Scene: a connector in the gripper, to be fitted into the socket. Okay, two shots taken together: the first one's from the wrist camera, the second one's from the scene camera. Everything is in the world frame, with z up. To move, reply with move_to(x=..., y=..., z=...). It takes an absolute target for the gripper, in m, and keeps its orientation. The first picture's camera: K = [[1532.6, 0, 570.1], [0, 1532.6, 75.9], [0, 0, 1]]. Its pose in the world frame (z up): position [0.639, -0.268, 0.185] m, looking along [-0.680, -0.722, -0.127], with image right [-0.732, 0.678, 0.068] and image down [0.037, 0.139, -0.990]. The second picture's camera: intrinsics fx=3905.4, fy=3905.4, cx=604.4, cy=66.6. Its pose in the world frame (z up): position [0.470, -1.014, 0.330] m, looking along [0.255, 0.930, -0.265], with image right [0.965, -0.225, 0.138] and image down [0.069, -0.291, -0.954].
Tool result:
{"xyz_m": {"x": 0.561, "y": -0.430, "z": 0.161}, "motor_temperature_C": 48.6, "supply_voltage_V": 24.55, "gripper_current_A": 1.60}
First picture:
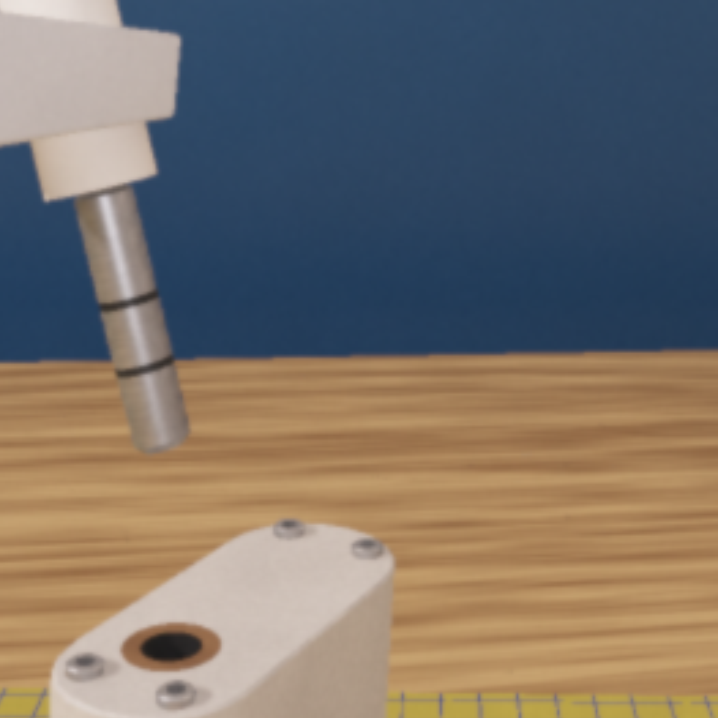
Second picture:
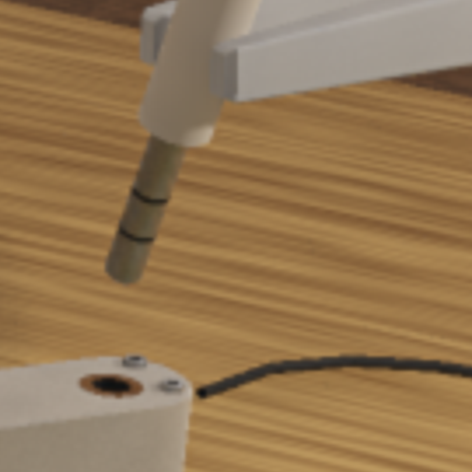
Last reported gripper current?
1.60 A

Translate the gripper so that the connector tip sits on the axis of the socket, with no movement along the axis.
move_to(x=0.562, y=-0.425, z=0.161)
